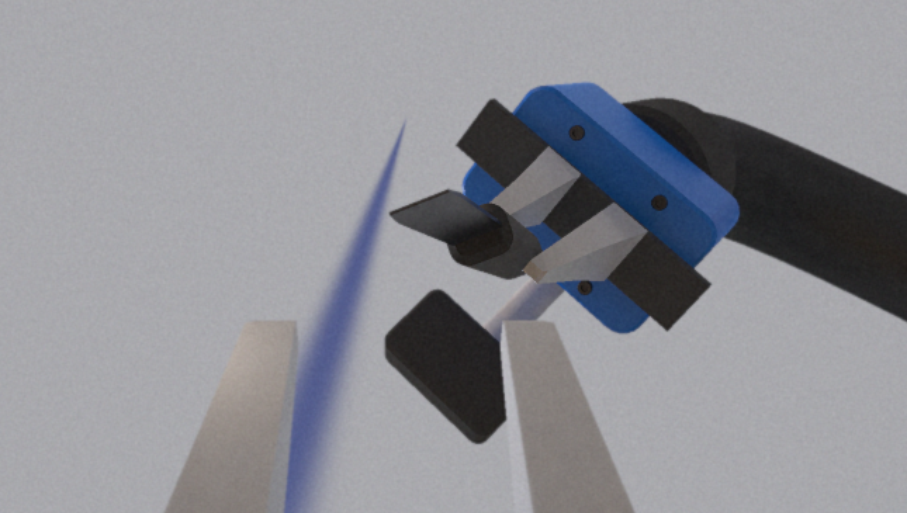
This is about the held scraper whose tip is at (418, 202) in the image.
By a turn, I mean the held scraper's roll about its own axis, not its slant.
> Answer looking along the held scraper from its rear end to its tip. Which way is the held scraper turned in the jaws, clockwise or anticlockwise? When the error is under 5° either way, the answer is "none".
anticlockwise
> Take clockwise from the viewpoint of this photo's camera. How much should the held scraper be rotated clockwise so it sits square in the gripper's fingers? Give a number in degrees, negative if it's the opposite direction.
-28
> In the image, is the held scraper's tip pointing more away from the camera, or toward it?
toward
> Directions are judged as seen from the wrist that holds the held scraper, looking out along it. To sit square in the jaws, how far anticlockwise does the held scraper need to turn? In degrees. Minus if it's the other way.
-28
